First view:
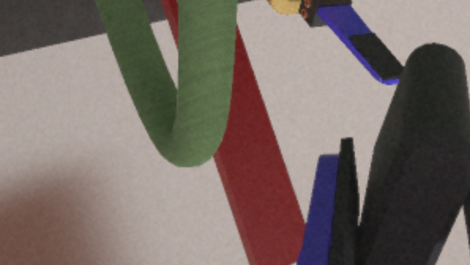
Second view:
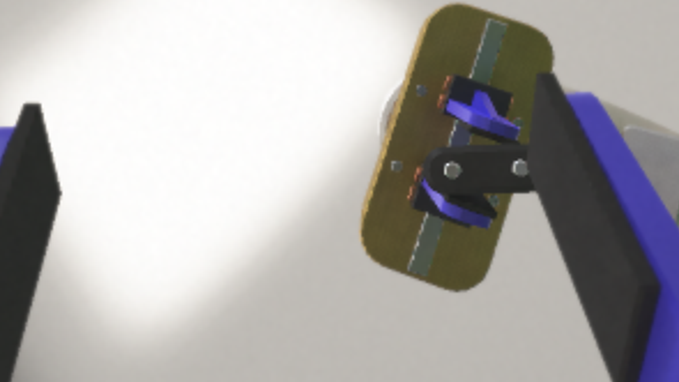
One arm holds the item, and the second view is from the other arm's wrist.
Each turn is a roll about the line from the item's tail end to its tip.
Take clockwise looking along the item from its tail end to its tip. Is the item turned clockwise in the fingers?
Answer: yes
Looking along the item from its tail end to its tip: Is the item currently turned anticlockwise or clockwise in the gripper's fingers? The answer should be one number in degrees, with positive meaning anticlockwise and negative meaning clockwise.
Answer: -22
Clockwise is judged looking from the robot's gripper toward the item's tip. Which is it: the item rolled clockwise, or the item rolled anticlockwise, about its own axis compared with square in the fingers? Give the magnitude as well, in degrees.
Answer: 22° clockwise
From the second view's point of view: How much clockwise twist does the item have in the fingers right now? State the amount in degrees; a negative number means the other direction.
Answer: -22
